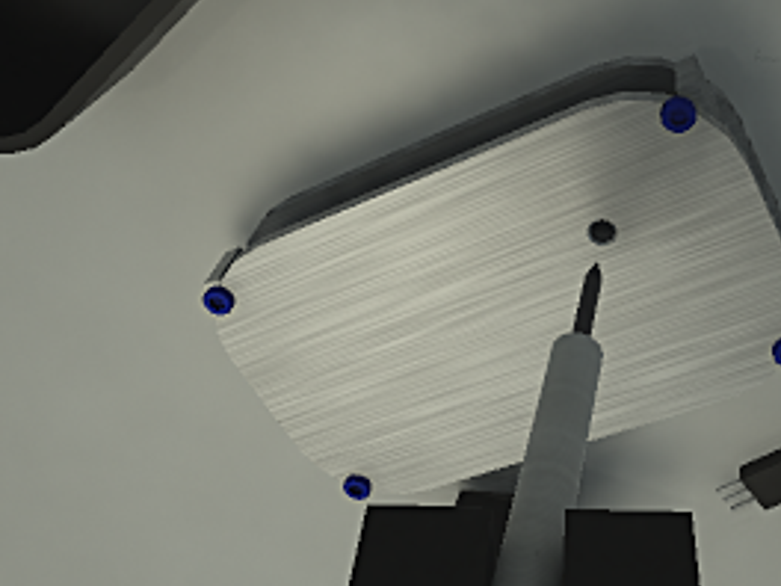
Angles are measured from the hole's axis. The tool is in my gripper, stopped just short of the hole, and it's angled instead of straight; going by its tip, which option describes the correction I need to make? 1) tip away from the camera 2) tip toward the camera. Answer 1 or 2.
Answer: 1
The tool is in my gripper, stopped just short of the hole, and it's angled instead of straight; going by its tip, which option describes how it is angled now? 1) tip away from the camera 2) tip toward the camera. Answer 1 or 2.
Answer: 2
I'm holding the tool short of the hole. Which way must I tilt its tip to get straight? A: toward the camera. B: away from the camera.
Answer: B
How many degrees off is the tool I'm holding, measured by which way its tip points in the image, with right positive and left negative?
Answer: 4°
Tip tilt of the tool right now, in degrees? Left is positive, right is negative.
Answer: -4°
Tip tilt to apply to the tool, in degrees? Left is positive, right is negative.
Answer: +4°
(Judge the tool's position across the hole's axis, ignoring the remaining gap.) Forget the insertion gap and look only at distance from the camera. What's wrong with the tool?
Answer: Too far from the camera.
